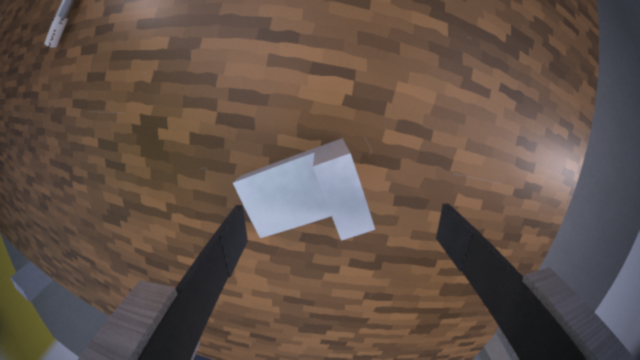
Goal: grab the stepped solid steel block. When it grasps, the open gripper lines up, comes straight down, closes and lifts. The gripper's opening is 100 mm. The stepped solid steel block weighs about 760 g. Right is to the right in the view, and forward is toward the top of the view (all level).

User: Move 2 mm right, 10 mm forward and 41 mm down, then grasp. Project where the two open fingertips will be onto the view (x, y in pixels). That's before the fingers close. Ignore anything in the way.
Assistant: [265, 179] and [419, 178]

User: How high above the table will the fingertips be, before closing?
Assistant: 27 mm

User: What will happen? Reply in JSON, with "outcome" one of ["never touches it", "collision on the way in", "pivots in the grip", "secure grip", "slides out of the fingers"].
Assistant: {"outcome": "secure grip"}
